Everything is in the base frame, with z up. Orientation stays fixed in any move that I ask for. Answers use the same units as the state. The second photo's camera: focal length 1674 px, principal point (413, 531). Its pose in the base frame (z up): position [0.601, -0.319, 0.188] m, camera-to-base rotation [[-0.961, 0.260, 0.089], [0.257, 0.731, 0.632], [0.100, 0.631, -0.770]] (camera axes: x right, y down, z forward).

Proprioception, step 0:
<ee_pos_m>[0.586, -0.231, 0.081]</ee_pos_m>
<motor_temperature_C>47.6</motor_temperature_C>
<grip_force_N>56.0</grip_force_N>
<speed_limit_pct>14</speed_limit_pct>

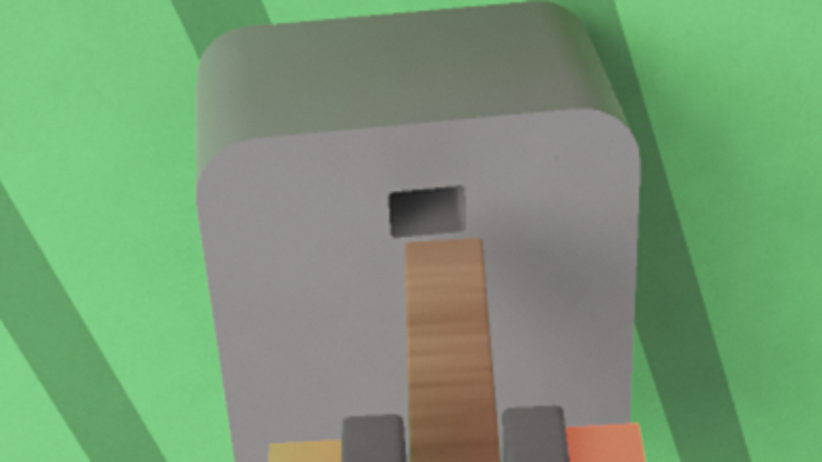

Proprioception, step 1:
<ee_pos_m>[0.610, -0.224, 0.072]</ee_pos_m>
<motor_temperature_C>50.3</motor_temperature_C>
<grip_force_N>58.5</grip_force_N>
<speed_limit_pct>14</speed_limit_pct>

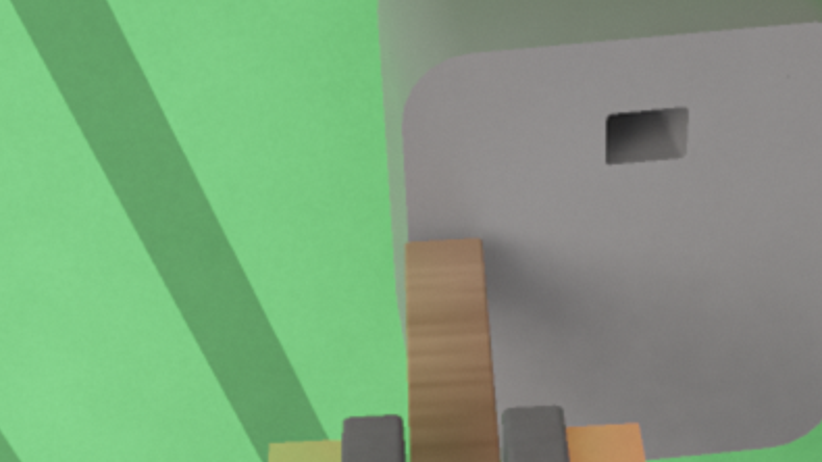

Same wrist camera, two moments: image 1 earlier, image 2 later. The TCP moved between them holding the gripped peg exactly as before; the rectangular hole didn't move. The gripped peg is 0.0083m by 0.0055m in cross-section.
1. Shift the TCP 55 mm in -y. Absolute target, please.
[0.610, -0.279, 0.072]

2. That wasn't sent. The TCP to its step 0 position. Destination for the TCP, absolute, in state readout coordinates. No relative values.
[0.586, -0.231, 0.081]
